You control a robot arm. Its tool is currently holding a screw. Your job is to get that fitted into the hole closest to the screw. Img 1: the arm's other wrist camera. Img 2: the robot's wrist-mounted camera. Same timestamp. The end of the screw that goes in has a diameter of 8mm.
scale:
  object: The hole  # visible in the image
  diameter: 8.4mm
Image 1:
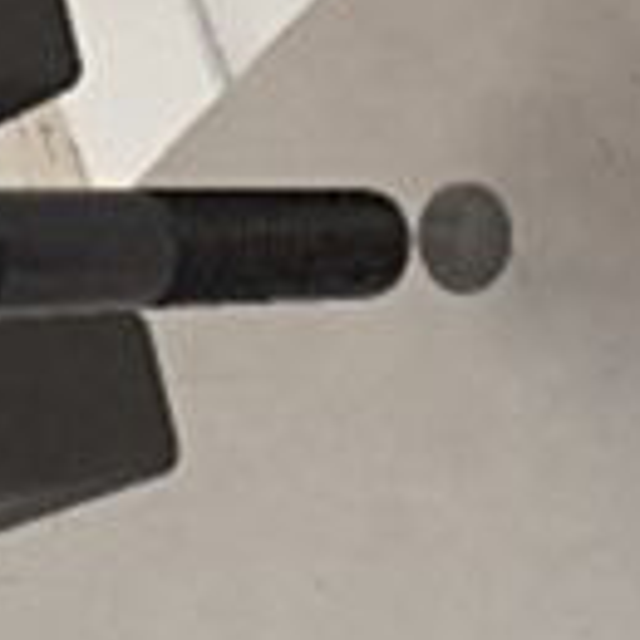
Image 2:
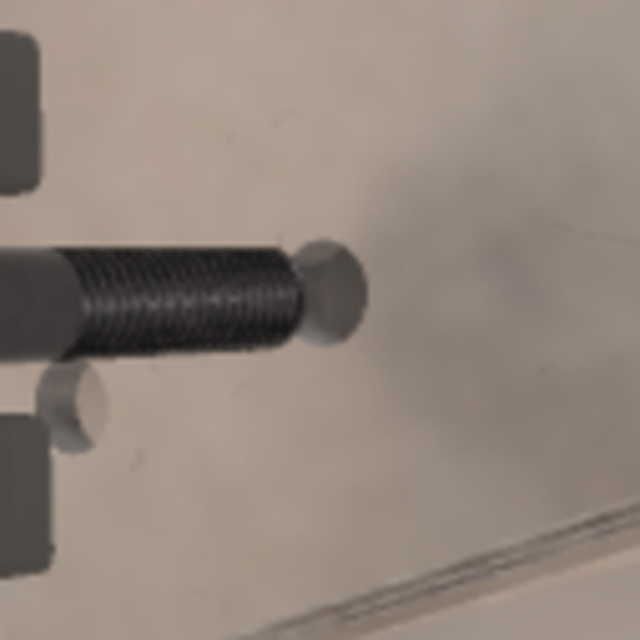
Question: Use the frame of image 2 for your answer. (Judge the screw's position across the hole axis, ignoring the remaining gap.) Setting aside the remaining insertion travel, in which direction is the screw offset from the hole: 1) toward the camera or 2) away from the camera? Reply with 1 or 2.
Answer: 1
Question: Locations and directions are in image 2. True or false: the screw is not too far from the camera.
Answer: True
